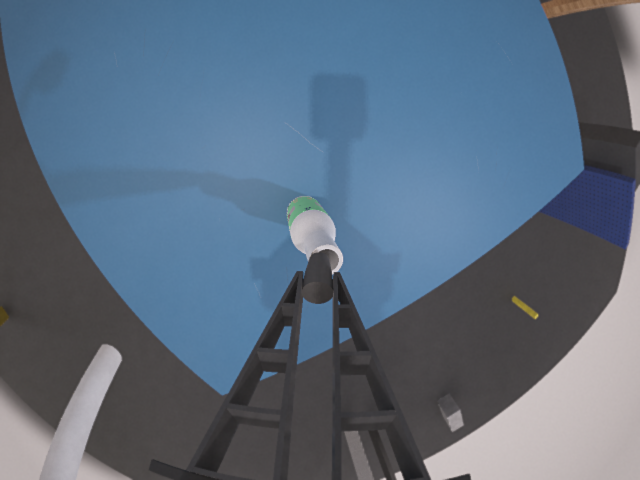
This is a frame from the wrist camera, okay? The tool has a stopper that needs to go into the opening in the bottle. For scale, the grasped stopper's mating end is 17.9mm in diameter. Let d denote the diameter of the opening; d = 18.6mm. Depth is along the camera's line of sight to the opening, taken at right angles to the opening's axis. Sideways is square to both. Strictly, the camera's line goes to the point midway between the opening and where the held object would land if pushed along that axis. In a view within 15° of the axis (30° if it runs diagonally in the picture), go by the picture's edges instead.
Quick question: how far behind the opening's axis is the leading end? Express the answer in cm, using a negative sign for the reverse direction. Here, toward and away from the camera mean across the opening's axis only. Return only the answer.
-0.56
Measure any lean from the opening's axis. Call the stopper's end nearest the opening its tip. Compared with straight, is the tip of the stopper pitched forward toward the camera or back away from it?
The tip is pitched forward toward the camera.
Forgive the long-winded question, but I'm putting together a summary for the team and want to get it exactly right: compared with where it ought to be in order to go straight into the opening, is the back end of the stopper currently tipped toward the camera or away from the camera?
Away
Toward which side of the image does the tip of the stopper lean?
Right
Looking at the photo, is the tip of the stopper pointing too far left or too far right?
It's pointing too far right.
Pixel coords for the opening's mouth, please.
(326, 261)
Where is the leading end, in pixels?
(319, 260)
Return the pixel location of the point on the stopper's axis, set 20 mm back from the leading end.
(318, 280)
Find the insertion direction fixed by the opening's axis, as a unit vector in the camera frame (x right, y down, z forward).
[-0.17, -0.35, 0.92]
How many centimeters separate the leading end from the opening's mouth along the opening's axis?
0.57 cm
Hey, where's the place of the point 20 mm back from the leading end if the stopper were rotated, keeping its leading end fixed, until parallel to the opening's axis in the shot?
(324, 273)
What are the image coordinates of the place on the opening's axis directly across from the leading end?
(327, 264)
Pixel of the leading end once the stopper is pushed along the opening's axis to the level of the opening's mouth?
(317, 256)
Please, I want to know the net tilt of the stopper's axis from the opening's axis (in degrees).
18
